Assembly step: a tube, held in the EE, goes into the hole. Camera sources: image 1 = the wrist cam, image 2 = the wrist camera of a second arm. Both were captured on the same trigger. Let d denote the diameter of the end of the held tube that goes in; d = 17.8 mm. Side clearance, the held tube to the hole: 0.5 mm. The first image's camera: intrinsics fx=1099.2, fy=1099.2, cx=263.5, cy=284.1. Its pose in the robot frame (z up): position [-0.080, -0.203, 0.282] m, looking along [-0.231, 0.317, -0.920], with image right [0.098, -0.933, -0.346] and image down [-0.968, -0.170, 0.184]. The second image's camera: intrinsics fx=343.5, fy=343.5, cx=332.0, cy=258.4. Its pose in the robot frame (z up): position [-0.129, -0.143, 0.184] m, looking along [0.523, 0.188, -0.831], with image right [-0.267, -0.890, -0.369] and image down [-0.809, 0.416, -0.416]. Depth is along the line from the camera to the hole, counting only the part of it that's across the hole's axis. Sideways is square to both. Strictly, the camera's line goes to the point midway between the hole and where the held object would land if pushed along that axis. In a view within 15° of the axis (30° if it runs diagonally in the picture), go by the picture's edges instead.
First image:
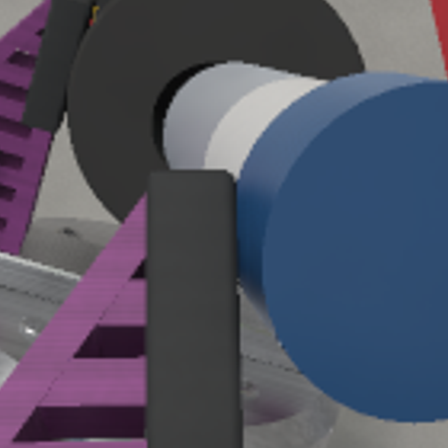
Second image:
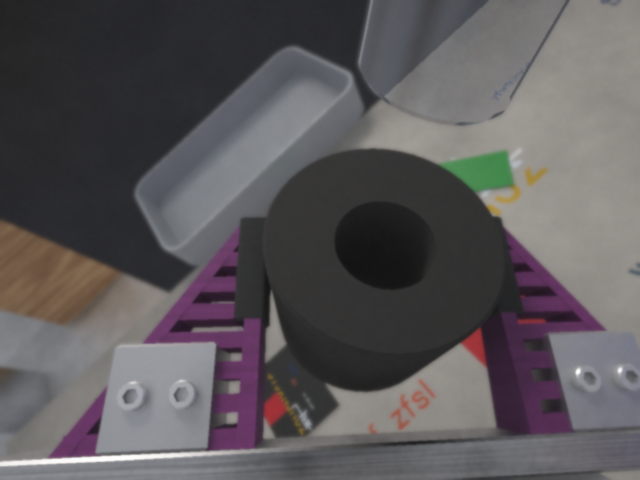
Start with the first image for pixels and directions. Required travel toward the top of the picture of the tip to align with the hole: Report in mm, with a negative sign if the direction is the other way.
-4

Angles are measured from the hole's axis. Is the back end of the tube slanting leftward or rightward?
It slants rightward.

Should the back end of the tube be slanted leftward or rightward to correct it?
It should be slanted leftward.

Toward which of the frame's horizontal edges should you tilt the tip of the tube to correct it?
Toward the top edge

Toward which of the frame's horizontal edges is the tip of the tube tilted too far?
Toward the bottom edge
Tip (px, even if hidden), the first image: [234, 135]
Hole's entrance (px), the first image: [215, 126]
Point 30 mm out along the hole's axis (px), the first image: [220, 171]
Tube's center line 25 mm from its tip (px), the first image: [275, 161]
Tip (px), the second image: [431, 85]
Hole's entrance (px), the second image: [385, 242]
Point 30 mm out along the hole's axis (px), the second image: [440, 94]
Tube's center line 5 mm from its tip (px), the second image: [448, 38]
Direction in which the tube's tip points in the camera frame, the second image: [-0.15, 0.58, 0.80]
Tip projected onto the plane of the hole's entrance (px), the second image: [385, 222]
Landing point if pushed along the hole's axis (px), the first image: [226, 99]
